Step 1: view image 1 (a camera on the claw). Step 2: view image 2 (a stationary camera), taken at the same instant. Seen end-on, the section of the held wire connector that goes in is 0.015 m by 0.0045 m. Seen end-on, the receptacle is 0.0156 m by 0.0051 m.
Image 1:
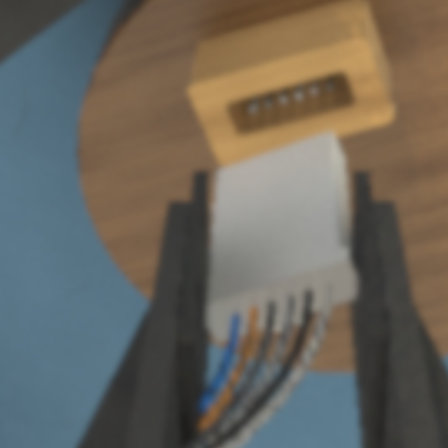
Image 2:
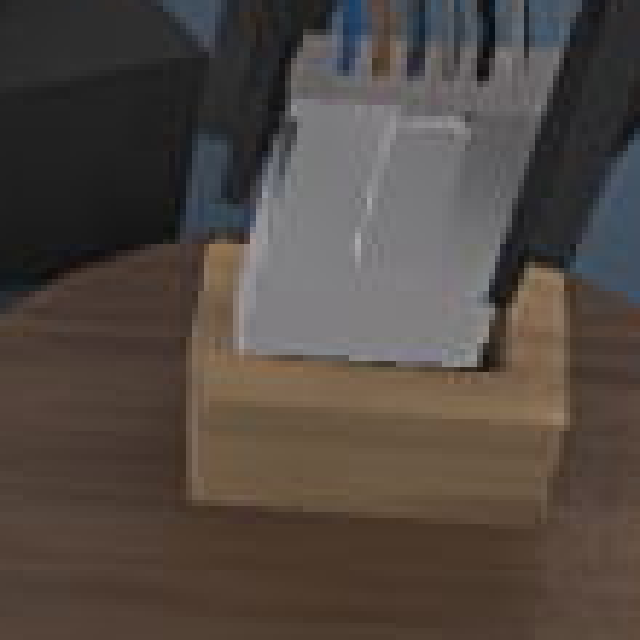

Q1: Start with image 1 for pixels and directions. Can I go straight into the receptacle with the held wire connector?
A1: Not yet. Tilt the held wire connector's rear end 3° left, pivoting on its tip. Twist it 3° clockwise, as seen from its rear end. Move the held wire connector 0.7 mm right and 5.1 mm towards the camera. Then push it straight in.
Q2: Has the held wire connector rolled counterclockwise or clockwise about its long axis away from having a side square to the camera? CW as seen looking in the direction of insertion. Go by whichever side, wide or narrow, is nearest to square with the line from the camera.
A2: Counterclockwise
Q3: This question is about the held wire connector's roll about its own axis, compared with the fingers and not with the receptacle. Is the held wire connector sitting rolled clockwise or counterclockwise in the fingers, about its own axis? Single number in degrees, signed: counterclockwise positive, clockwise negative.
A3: 22
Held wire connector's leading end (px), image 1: x=280, y=164
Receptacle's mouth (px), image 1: x=290, y=104
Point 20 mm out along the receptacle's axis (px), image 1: x=283, y=200
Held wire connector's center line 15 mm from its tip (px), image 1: x=281, y=239
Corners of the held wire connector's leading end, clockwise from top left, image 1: x=216, y=169, x=331, y=128, x=345, y=158, x=230, y=198
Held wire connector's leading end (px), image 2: x=355, y=333
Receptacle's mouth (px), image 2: x=385, y=332
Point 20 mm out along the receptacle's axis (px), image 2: x=427, y=135
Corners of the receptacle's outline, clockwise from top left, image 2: x=262, y=291, x=508, y=309, x=509, y=374, x=261, y=356
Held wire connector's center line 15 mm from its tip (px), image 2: x=398, y=185
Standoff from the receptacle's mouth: 5.6 mm
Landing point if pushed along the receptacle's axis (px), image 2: x=344, y=386
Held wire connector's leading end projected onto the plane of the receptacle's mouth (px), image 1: x=282, y=138
